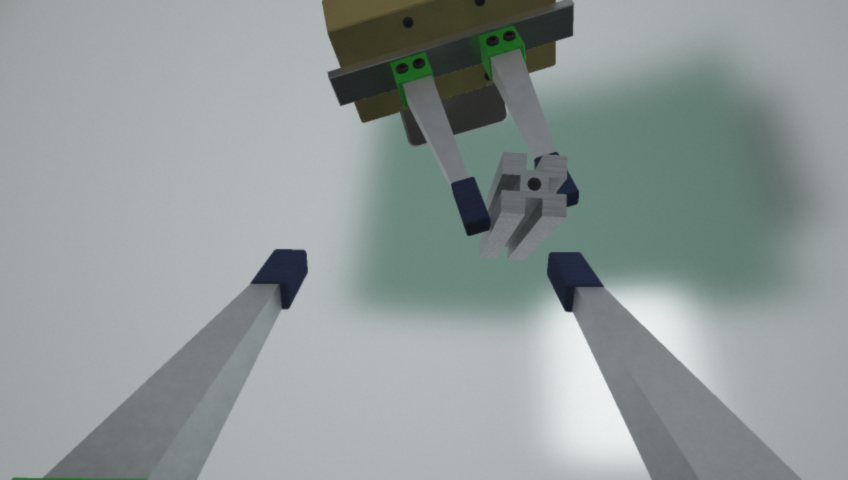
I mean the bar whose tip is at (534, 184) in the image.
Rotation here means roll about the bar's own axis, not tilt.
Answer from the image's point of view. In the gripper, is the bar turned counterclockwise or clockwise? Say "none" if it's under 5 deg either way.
Clockwise
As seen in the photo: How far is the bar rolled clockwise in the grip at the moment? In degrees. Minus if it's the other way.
+20
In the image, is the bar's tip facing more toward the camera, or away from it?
Toward
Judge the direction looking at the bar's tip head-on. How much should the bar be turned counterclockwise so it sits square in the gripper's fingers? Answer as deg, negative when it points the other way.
+20
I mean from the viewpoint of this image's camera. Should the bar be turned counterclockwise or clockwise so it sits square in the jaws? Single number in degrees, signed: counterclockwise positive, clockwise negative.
+20
